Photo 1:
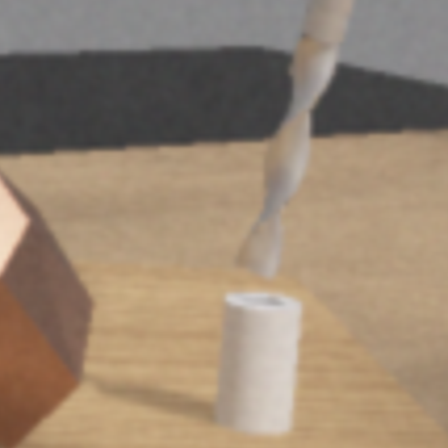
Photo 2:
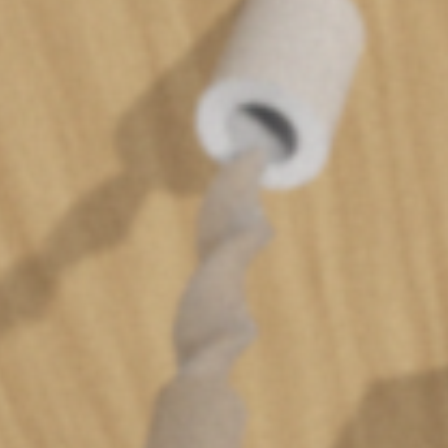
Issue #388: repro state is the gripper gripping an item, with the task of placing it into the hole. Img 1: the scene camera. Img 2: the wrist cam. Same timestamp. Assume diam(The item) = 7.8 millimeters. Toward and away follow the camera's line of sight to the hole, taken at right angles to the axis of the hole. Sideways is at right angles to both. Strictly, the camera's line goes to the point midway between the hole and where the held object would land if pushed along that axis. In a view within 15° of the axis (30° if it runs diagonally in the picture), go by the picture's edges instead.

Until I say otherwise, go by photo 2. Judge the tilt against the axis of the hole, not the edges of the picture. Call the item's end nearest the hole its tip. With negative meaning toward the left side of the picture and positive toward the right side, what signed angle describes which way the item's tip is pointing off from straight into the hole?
-4°
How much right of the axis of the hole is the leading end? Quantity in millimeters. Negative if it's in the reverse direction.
-0.1
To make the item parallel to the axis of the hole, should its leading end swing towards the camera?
yes
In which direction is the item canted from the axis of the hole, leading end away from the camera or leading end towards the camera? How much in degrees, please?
12° away
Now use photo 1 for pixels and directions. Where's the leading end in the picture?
(255, 270)
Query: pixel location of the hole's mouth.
(263, 301)
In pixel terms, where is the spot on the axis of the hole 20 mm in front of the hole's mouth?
(272, 192)
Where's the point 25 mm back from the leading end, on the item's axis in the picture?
(291, 142)
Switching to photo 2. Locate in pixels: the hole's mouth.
(262, 134)
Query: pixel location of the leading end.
(245, 175)
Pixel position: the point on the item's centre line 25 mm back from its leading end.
(223, 293)
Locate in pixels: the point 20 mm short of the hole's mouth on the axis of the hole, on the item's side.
(219, 246)
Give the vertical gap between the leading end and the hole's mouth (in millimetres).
5.4
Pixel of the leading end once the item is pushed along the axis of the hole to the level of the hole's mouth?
(256, 147)
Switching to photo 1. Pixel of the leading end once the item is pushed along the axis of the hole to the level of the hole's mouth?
(252, 299)
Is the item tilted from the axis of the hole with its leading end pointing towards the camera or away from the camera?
away
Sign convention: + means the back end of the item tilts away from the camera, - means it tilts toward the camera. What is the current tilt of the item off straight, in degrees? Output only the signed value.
-7
